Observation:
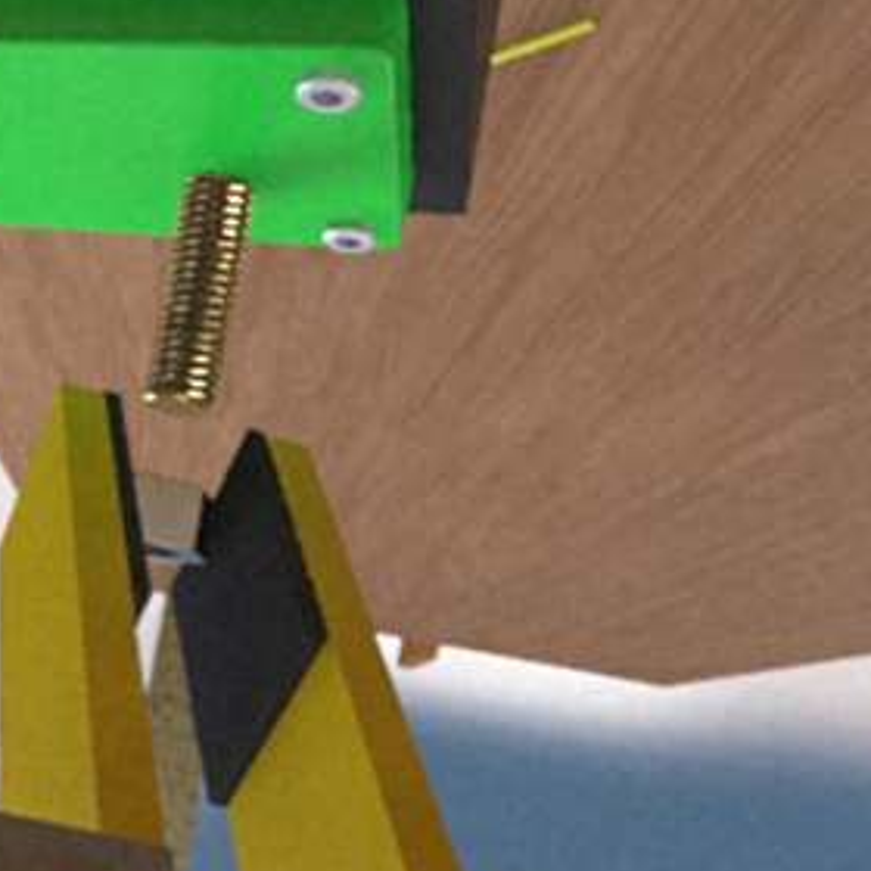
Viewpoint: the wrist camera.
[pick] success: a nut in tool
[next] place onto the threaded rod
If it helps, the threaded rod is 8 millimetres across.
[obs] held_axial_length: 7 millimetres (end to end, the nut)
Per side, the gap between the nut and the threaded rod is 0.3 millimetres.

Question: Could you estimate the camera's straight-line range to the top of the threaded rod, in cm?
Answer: 14.3 cm
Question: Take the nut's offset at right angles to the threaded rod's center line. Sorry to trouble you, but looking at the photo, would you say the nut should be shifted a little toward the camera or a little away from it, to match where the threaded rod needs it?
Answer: toward
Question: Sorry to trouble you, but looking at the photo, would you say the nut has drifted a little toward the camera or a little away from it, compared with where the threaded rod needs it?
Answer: away
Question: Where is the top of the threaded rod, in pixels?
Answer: (177, 407)
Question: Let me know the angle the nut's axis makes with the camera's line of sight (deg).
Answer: 78
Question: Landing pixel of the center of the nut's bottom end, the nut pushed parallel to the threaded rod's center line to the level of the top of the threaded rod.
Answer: (167, 412)
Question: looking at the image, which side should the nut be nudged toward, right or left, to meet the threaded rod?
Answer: right
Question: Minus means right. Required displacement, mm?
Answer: -0.9 mm
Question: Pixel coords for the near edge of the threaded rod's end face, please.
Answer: (179, 398)
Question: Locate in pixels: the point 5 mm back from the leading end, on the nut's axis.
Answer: (144, 532)
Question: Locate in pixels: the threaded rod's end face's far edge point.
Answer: (175, 416)
